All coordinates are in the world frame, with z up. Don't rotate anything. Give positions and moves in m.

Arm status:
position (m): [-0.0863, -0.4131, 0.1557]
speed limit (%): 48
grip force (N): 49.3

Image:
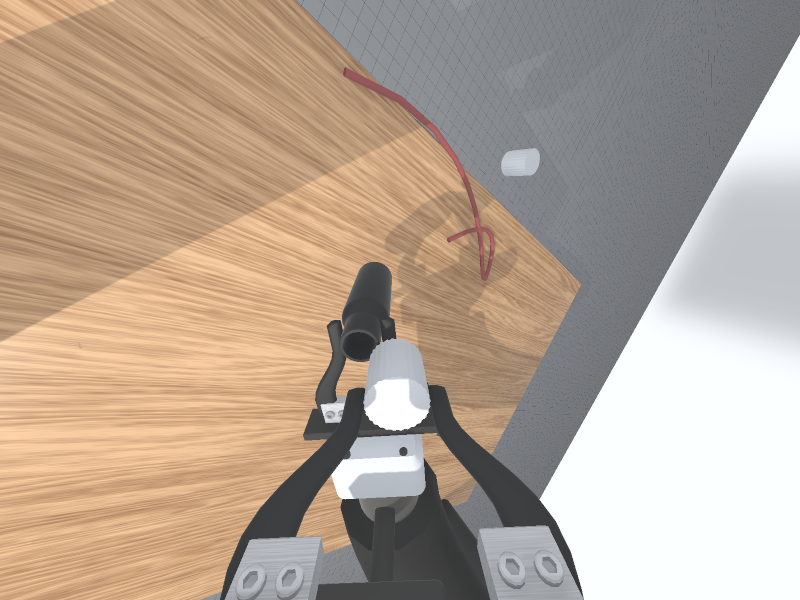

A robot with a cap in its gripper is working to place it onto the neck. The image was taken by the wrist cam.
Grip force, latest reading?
49.3 N
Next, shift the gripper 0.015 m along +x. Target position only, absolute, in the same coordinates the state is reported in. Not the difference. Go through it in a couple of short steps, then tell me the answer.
Now at [-0.0863, -0.4131, 0.1557]
Move by [0.0150, 0.0000, 0.0000]
x: -0.0863 + 0.0150 = -0.0713
y: -0.4131 + 0.0000 = -0.4131
z: 0.1557 + 0.0000 = 0.1557
Answer: [-0.0713, -0.4131, 0.1557]
